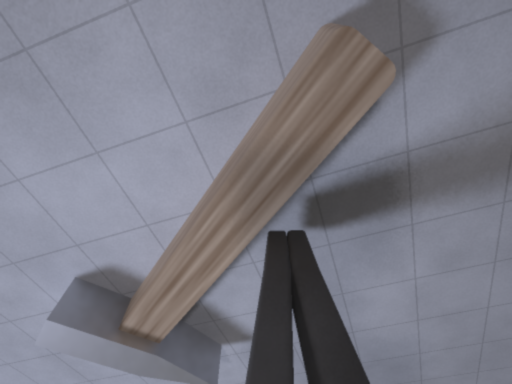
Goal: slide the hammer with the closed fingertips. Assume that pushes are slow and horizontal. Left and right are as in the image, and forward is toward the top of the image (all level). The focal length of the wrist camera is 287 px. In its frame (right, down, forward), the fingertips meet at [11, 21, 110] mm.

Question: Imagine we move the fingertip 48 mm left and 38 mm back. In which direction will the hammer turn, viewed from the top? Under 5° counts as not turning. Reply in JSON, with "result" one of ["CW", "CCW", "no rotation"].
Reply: {"result": "CCW"}

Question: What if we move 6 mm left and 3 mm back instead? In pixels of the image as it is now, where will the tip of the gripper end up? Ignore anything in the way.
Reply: [269, 254]

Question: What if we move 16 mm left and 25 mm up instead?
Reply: [240, 304]
